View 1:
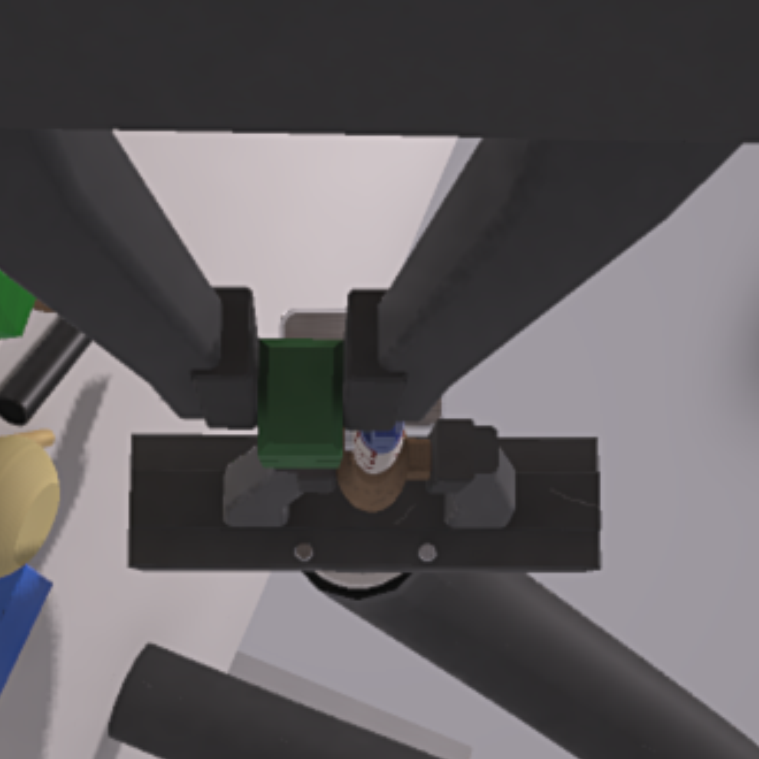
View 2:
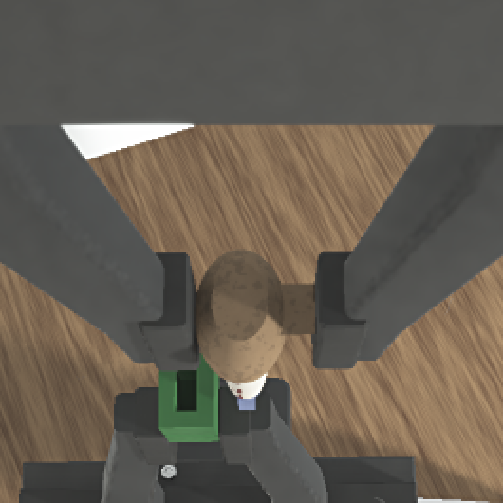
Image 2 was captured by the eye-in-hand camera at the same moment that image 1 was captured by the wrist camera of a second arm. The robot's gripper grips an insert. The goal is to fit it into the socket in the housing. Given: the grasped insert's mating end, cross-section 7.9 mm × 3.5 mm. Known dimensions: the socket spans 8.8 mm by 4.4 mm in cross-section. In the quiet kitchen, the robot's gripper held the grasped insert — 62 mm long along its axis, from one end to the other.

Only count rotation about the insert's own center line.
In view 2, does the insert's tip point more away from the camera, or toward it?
Away
